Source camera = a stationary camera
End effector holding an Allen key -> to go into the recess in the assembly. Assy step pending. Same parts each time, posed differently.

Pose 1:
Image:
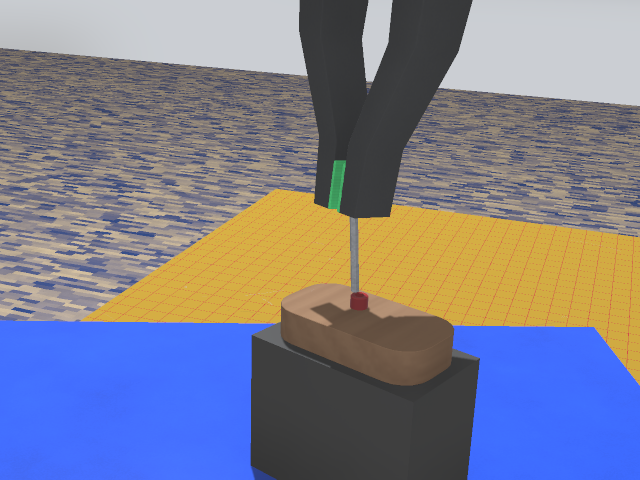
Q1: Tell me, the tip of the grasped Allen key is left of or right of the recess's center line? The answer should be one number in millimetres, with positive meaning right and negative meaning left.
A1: -1.8
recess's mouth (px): (359, 295)

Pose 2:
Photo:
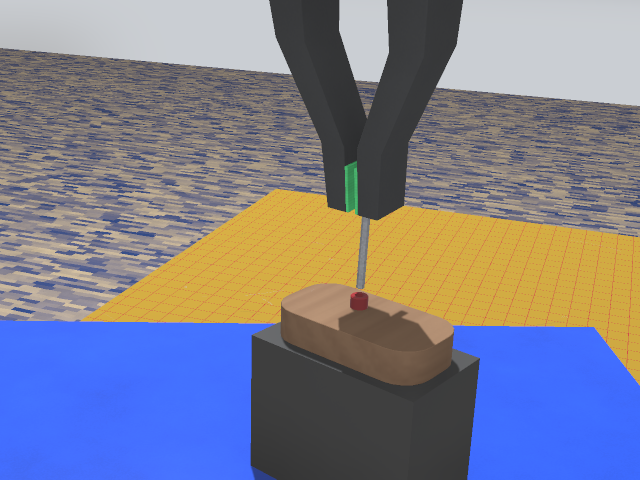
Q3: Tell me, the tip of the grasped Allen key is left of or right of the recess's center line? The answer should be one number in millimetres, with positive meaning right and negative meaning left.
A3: +0.1
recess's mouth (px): (359, 295)

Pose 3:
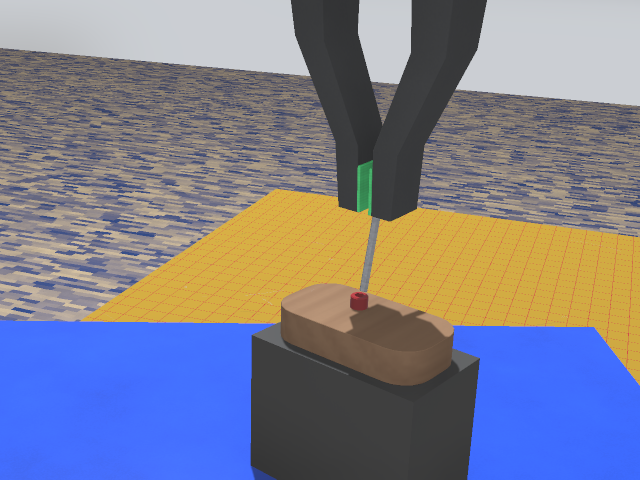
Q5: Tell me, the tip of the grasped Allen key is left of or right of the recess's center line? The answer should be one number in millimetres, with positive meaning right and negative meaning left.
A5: +1.4
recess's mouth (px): (359, 295)

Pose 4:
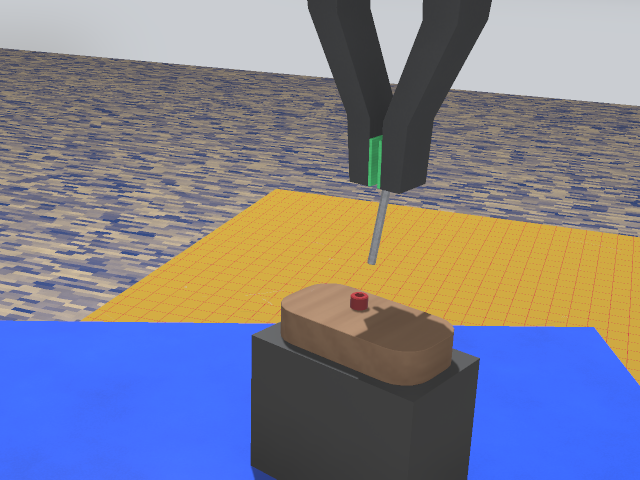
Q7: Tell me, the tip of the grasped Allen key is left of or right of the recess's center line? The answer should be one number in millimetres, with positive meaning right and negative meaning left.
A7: +3.9
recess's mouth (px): (359, 295)
